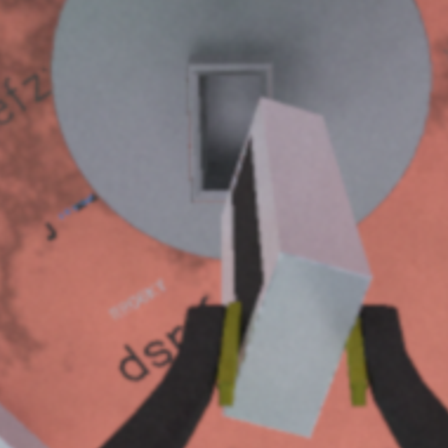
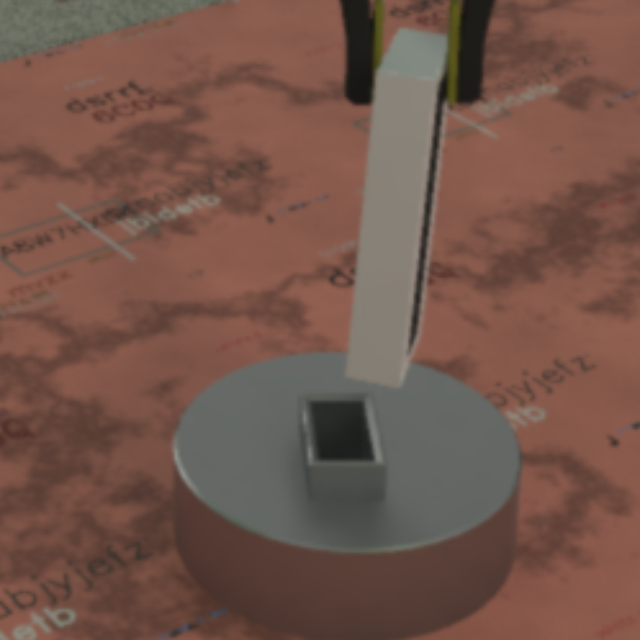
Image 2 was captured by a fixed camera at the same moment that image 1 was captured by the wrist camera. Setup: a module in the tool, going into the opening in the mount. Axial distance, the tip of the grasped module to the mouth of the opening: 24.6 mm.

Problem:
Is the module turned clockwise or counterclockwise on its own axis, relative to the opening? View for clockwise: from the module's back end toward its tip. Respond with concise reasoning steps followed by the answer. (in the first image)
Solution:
Across its tip, its midline runs from (240, 156) to (301, 174)
Matched to the opening, that would run from (239, 166) to (303, 165)
So it's rolled about 18° clockwise
So: clockwise

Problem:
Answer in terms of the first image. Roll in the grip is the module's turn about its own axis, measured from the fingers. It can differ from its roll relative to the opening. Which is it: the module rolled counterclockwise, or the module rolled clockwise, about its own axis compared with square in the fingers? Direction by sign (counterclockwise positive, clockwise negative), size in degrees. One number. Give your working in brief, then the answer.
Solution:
Across its tip, its midline runs from (240, 156) to (301, 174)
Square in the fingers, that would run from (239, 166) to (303, 165)
So it's rolled about 18° clockwise
So: -18

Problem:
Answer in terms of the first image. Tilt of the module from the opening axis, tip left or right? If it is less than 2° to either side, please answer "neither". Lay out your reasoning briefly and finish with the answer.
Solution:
Tip at (271, 165)
50 mm back along its center line: (281, 241)
If it were straight, that would be at (267, 241)
The difference has a component of 14.1 px right
At about 4.8 px/mm, that's 14.1 / 4.8 = 2.9 mm
Its back end leans asin(2.9 / 50) = 3° that way, so its tip points left
So: left

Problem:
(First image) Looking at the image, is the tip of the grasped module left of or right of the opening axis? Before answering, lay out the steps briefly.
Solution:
Tip at (271, 165), opening at (230, 136)
Gap along the axis ≈ 24.6 mm
Pushed straight in, it lands at (273, 137)
Its miss has a component of 42.6 px right
Scale that way ≈ 3.71 px/mm
Offset = 42.6 / 3.71 = 11.5 mm
So: right
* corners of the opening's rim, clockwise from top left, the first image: (197, 76), (260, 76), (261, 193), (201, 193)
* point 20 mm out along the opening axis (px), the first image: (226, 159)
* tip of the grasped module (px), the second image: (383, 356)
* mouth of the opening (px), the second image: (342, 426)
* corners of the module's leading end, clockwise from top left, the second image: (368, 324), (420, 335), (399, 389), (345, 378)
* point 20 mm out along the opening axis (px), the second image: (344, 369)
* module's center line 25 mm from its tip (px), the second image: (391, 282)
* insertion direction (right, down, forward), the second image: [0.02, 0.92, 0.39]
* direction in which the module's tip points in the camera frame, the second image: [-0.04, 0.92, 0.39]
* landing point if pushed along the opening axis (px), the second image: (380, 426)
